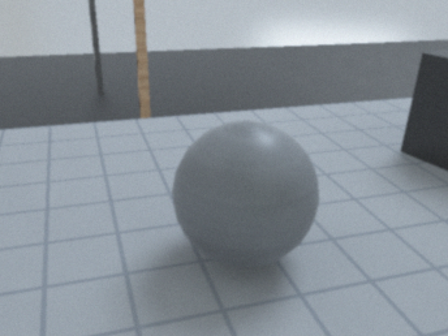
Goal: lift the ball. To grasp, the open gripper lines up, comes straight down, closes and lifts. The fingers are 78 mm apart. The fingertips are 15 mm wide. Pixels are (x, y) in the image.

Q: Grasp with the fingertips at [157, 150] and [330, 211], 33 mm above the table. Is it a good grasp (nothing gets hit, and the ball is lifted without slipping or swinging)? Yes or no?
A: Yes
